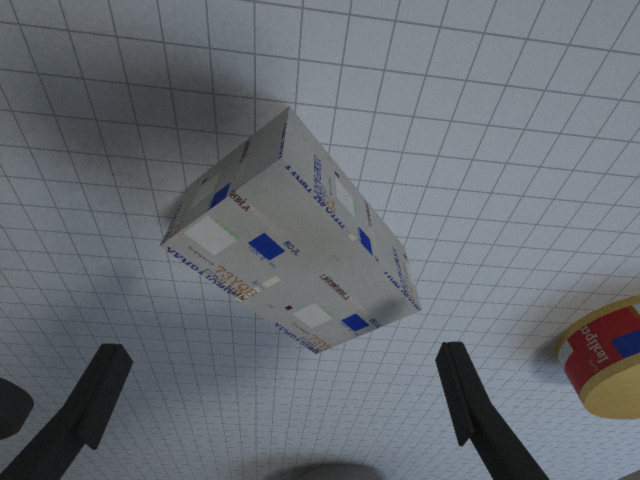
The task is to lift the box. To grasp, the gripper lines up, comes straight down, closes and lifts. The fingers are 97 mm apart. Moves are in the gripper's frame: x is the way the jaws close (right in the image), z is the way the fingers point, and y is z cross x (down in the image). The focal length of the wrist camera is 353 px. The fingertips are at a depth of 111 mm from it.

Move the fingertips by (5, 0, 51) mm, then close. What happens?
It's held firmly, and lifts cleanly.
